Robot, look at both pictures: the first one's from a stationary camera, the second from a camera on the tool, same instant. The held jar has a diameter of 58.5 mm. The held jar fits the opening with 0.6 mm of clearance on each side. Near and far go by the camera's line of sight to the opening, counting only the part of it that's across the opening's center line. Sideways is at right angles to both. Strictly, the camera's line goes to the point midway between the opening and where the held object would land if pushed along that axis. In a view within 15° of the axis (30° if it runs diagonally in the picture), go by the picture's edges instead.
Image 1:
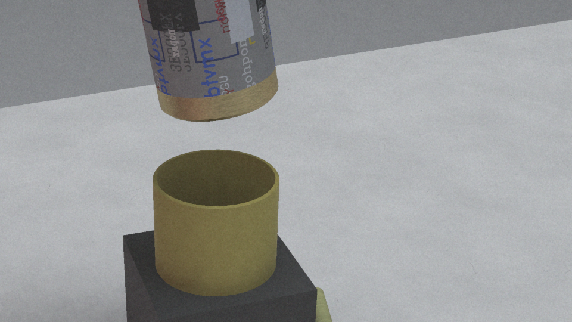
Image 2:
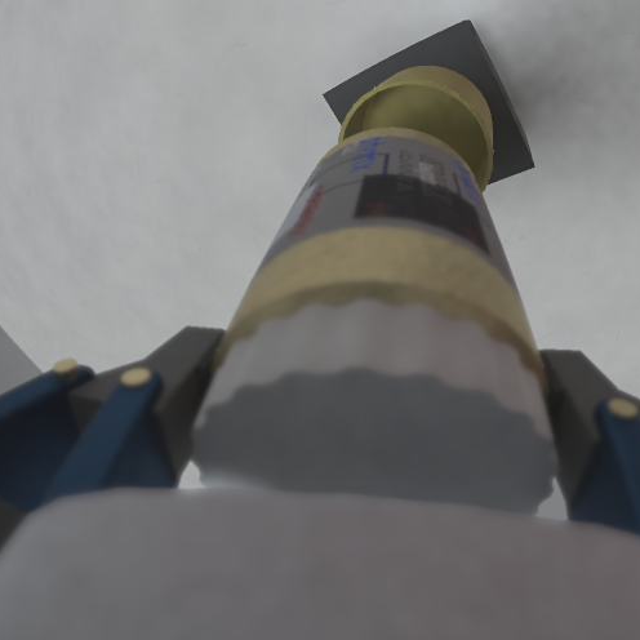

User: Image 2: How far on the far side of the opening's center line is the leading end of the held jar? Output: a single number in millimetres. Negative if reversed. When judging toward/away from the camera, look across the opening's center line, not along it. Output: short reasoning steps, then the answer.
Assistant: Image 2: leading end at (392, 212), opening at (413, 157)
Image 1: leading end at (219, 97), opening at (216, 176)
Let g be the gap along the axis, d the offset away from image 2's camera, and s the offset to the right in image 2
s ≈ 2.1 mm
In image 2 it looks 19.4 mm out along the axis: 0.35 g + 0.94 d - 0.02 s = 19.4
In image 1 it looks 38.5 mm out along the axis: 0.89 g + 0.38 d + 0.27 s = 38.5
Solving: g = 40.2 mm, d = 5.7 mm
Answer: 5.7
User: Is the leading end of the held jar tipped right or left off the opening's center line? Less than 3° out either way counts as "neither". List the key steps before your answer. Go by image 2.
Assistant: Leading end at (392, 212)
50 mm back along its center line: (385, 303)
If it were straight, that would be at (350, 305)
The difference has a component of 31.0 px right
At about 4.31 px/mm, that's 31.0 / 4.31 = 7.2 mm
Its tail end leans asin(7.2 / 50) = 8° that way, so its leading end points left
Answer: Left
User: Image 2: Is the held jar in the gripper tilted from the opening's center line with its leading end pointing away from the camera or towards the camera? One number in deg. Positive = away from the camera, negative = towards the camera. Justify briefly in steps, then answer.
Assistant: If it were straight, the held jar would be seen about 28° from end-on
It's seen about 24° from end-on
Its tail end leans 28 - 24 = 4° towards the camera, so its leading end points away from the camera
Answer: 4
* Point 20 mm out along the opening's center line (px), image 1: (216, 140)
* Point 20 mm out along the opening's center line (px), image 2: (404, 173)
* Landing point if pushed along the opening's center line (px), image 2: (412, 171)
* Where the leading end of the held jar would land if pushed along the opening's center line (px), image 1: (219, 171)
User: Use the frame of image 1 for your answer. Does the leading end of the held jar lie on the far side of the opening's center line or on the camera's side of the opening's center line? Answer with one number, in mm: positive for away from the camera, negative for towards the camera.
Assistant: 6.0
